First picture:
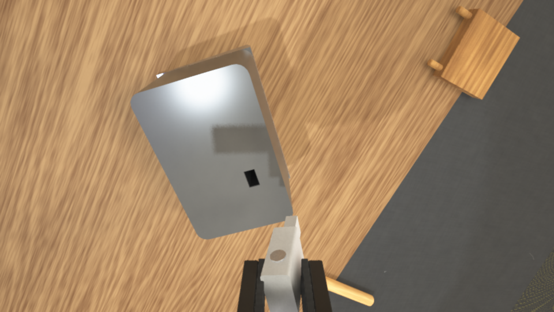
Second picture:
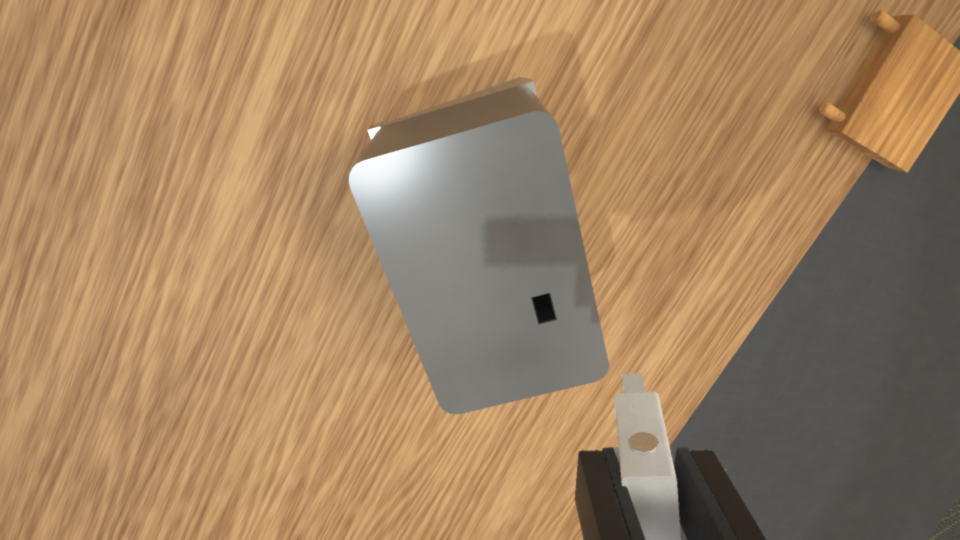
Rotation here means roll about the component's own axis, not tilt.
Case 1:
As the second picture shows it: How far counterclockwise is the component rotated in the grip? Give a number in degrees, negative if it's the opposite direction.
11

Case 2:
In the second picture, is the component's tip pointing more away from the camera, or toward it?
away

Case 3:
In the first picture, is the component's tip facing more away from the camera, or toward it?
away

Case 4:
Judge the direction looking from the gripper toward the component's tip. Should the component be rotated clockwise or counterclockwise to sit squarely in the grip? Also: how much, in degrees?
clockwise, 11 degrees

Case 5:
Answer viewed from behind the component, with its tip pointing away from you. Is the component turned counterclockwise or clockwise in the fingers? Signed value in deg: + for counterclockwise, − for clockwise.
11

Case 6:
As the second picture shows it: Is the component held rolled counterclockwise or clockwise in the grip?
counterclockwise
